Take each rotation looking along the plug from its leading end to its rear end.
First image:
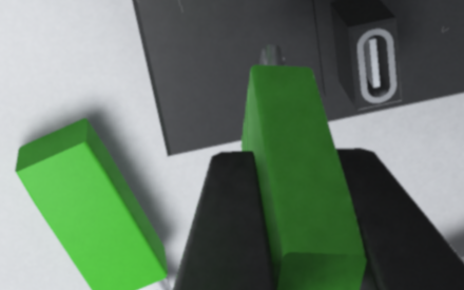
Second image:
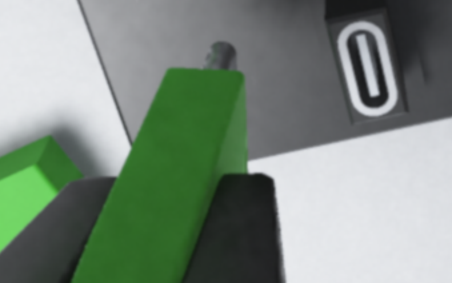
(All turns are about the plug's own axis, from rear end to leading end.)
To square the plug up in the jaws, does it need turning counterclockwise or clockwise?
Clockwise
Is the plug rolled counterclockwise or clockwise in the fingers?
Counterclockwise
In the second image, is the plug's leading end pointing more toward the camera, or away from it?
Away
